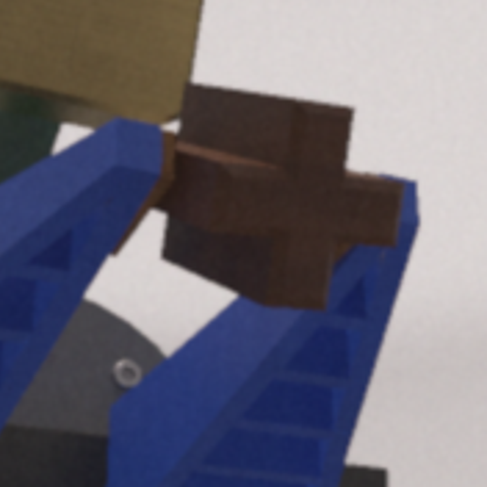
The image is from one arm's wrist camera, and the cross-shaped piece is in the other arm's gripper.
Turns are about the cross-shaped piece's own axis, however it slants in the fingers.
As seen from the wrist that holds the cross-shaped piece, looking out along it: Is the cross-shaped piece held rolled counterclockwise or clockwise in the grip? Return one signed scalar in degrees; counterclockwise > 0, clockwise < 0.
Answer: -4.5
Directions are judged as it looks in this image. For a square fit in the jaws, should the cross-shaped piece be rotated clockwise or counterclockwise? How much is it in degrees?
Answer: clockwise, 4.5°
